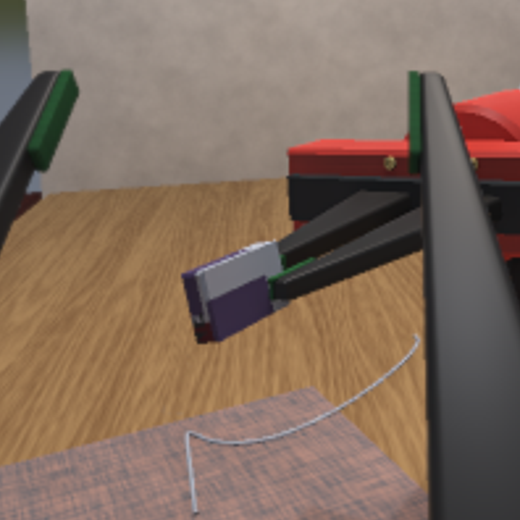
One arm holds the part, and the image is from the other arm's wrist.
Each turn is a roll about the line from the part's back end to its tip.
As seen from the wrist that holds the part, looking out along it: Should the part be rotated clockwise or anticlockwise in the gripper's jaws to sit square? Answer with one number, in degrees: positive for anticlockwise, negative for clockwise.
10.8

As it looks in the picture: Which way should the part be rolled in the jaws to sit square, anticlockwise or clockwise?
clockwise

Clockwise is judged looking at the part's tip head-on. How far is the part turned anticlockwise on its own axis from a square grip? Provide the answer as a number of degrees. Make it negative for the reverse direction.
10.8
